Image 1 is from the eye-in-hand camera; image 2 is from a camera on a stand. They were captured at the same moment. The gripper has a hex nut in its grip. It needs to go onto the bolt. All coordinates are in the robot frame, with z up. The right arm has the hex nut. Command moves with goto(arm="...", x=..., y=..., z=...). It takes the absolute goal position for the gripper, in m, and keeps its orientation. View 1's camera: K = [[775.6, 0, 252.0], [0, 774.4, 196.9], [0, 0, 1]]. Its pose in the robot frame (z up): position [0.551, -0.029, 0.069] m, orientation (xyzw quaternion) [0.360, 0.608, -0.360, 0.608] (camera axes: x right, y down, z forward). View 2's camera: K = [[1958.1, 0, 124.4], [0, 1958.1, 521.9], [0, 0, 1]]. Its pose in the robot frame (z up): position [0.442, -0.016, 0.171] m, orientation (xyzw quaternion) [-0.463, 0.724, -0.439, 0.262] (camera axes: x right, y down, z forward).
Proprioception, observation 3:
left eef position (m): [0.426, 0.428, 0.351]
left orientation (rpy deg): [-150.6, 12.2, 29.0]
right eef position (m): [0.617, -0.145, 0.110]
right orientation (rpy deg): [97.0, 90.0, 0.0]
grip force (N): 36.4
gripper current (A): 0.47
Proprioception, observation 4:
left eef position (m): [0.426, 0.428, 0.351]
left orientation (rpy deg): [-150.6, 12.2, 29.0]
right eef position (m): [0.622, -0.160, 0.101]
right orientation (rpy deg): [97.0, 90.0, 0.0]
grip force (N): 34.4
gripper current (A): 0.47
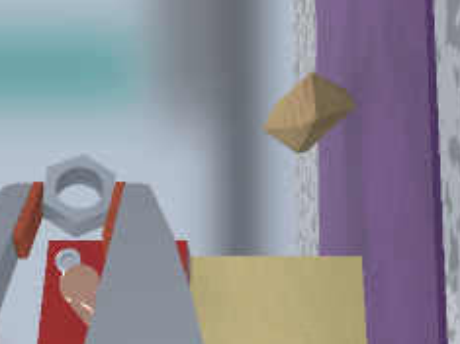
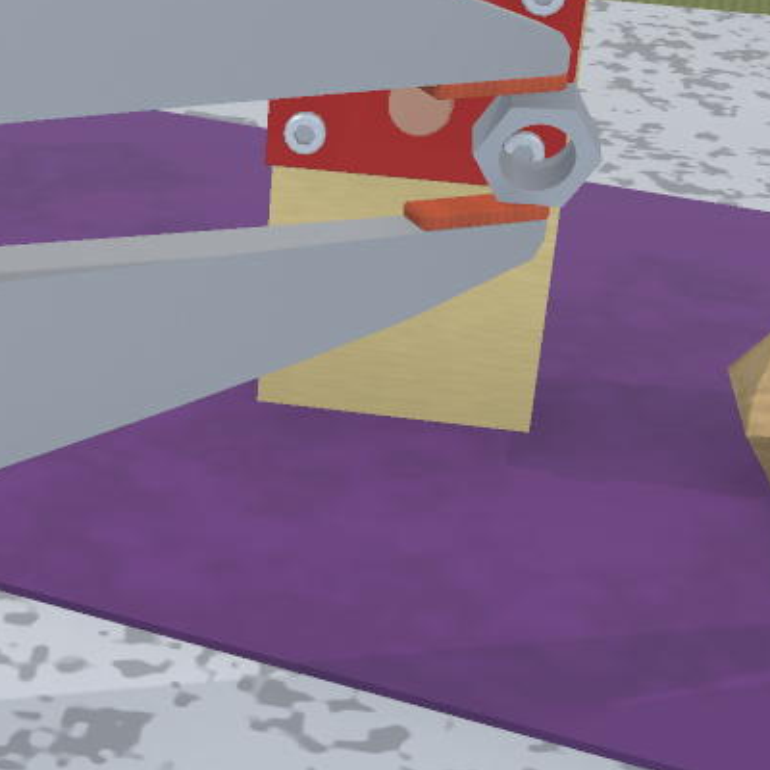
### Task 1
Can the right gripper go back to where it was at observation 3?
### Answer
goto(arm="right", x=0.617, y=-0.145, z=0.110)

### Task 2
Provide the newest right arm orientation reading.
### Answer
[97.0, 90.0, 0.0]
